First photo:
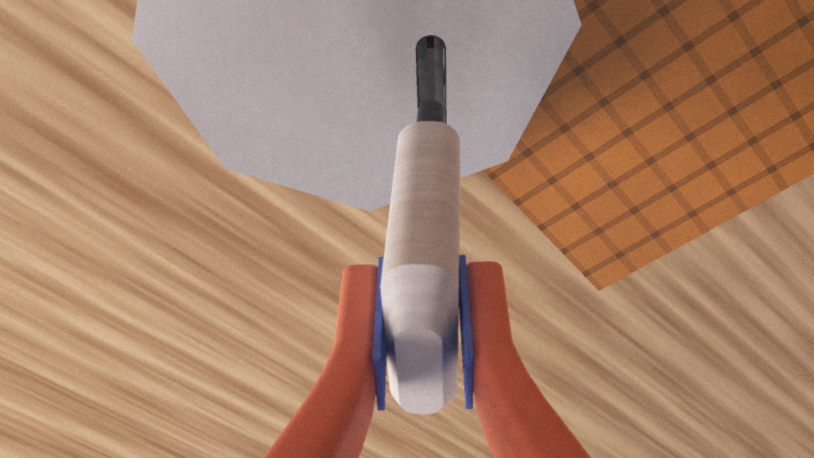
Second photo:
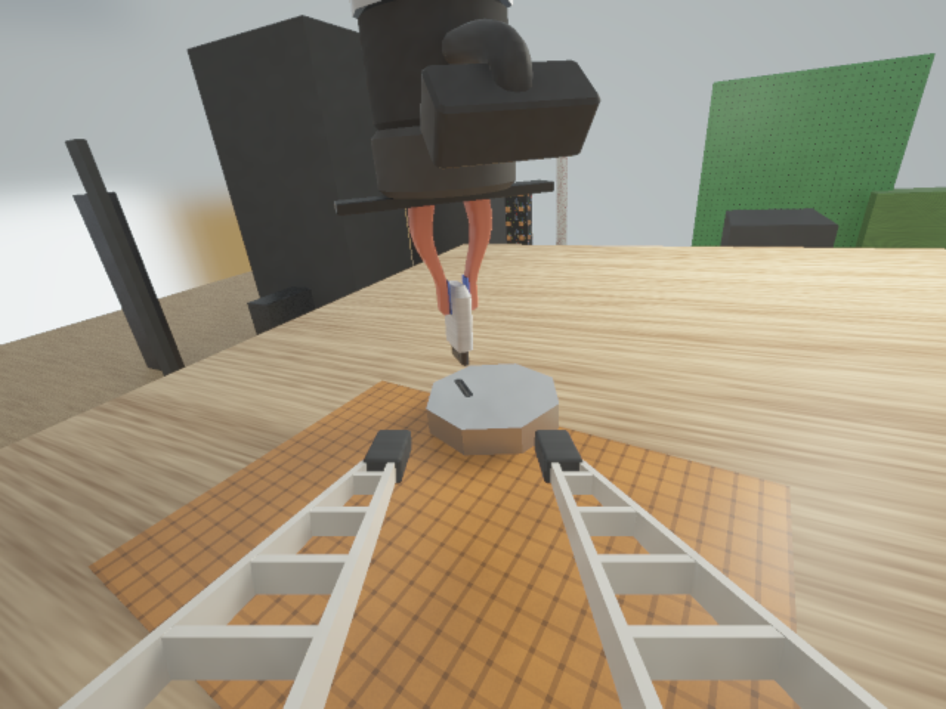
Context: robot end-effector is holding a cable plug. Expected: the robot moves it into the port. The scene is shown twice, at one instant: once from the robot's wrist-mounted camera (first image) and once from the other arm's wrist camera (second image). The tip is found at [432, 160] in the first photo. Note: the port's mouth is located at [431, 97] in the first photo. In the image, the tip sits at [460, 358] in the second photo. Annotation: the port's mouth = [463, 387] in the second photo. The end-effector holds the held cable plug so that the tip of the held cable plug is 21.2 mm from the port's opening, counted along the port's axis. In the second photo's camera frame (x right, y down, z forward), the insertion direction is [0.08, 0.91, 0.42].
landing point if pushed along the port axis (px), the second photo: [462, 386]
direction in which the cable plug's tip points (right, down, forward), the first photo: [0.06, -0.67, 0.74]
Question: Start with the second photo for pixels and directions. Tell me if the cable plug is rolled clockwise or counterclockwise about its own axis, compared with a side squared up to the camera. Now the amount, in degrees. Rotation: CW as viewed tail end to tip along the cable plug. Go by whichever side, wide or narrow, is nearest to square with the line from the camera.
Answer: counterclockwise, 17°
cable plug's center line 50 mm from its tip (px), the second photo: [456, 286]
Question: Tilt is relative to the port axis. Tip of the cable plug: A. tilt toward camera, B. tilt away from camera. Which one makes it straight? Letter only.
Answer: B
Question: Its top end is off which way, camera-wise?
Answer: Away from the camera.
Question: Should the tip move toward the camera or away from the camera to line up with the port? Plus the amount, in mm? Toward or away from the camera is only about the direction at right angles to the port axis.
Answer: toward, 1.9 mm
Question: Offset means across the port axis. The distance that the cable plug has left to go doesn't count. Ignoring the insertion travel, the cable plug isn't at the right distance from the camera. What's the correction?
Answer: Bring it closer to the camera.
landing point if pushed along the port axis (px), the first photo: [430, 105]
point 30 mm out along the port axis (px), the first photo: [434, 178]
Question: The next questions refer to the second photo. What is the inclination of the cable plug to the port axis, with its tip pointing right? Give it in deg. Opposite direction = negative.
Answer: -2
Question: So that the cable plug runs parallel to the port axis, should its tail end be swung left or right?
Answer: left
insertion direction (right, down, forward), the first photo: [0.01, -0.63, 0.78]
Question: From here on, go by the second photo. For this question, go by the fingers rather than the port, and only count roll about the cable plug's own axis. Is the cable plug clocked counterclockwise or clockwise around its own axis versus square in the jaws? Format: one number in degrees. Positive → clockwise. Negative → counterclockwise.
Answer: 0
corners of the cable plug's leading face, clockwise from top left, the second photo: [450, 353], [457, 352], [470, 365], [462, 366]
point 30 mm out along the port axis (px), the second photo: [459, 348]
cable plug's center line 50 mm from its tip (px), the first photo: [420, 363]
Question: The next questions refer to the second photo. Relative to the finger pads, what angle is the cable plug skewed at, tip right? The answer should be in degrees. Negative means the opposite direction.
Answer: -3
